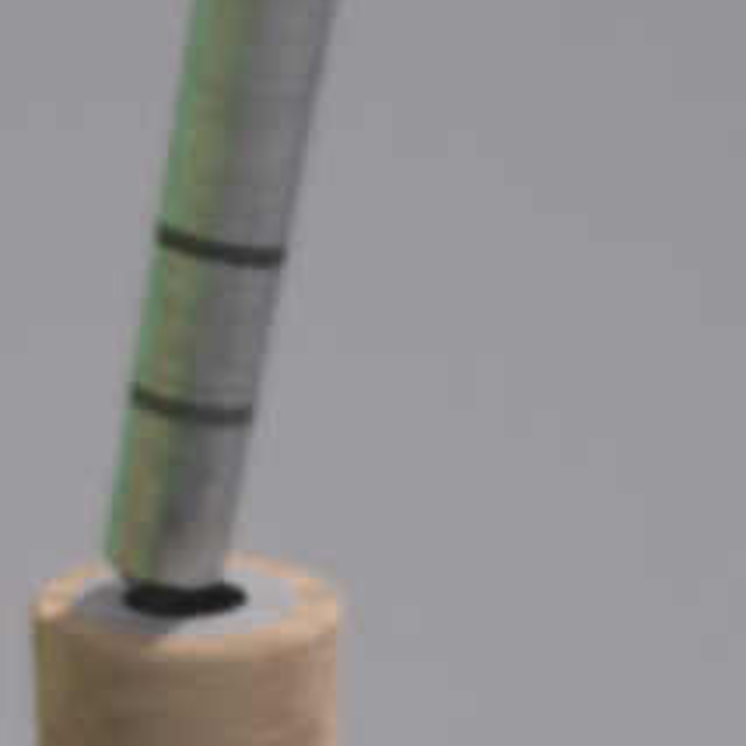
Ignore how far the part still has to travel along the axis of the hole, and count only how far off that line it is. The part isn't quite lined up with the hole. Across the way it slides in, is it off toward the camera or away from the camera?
away
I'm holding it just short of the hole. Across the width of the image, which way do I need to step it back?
To the right.
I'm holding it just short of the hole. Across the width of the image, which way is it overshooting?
To the left.
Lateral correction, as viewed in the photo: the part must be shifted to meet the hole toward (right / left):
Right
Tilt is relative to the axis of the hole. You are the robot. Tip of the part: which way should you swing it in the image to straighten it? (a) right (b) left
a
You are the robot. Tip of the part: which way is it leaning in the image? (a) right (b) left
b
